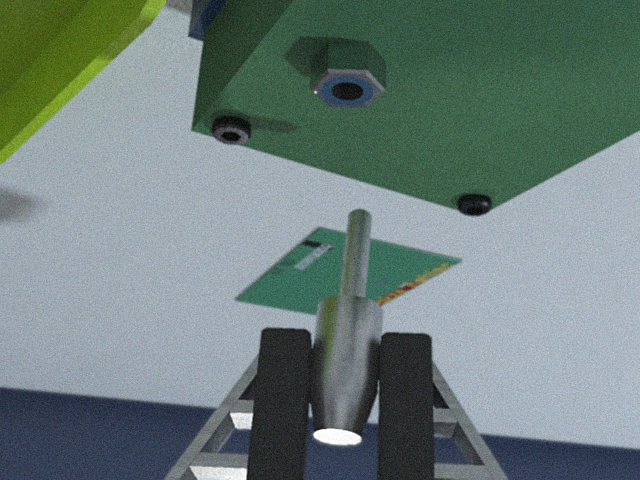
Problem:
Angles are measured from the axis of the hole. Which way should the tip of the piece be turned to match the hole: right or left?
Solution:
Left
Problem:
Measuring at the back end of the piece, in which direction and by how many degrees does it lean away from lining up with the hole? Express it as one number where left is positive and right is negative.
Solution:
+3°
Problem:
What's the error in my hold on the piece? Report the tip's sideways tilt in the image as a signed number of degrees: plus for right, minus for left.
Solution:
3°
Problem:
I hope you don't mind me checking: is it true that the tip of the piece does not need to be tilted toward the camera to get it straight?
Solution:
No
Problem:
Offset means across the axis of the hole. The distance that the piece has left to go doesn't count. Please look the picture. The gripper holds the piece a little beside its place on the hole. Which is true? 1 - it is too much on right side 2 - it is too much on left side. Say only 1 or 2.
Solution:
1
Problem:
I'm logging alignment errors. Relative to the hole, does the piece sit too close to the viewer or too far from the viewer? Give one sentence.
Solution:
It sits too far from the viewer.
